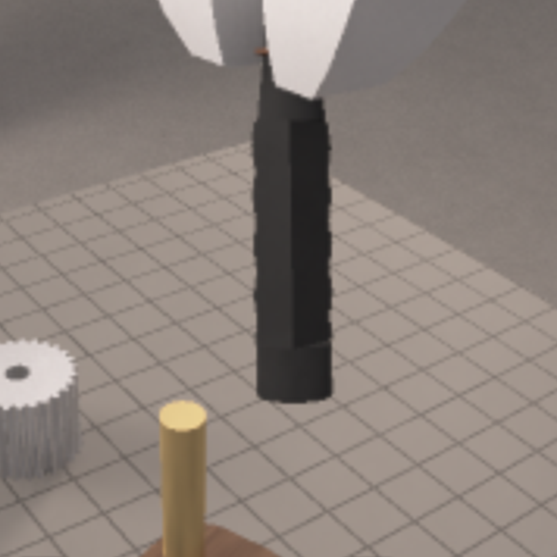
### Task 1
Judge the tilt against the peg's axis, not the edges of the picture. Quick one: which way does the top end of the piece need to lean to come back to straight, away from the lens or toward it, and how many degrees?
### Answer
Toward the lens, 26°
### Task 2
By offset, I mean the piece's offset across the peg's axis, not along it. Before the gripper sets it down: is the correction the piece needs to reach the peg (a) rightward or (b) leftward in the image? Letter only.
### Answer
b
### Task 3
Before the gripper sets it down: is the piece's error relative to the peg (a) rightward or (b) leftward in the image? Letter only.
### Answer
a
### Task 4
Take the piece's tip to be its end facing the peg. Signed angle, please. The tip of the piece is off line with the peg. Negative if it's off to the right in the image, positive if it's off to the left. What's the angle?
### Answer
-2°
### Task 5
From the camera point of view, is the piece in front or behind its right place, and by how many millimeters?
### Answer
In front, 3.9 mm
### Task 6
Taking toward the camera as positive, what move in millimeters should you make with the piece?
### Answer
-3.9 mm
